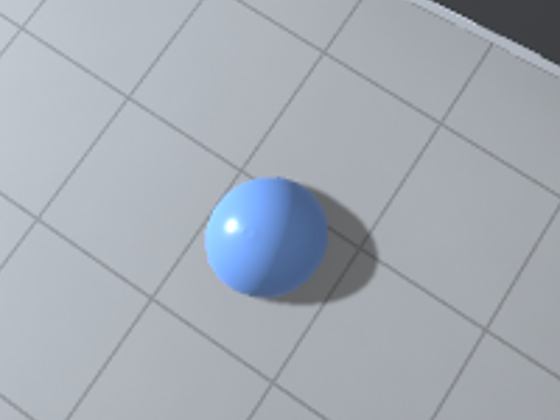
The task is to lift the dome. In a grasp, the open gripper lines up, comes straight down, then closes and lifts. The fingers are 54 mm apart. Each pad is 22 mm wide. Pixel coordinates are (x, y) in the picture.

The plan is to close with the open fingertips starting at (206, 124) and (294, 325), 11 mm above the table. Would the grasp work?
No
